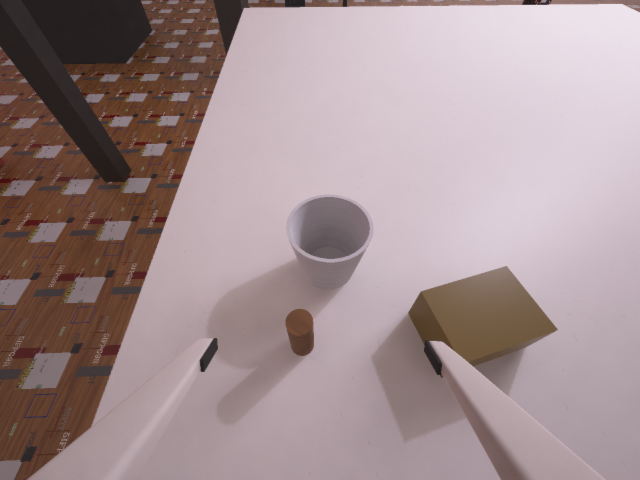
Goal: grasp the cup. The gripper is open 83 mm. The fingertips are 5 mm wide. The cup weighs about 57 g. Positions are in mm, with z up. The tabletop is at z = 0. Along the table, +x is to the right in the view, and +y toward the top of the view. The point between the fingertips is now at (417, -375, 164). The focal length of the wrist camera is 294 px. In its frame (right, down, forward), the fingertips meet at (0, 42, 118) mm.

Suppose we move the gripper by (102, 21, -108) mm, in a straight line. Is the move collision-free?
Yes

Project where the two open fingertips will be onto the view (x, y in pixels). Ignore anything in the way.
(402, 360) and (514, 361)

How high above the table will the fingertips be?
55 mm

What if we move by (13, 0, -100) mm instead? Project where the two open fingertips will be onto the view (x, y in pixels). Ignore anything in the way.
(278, 390) and (401, 391)

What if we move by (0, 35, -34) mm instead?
(247, 300) and (394, 301)
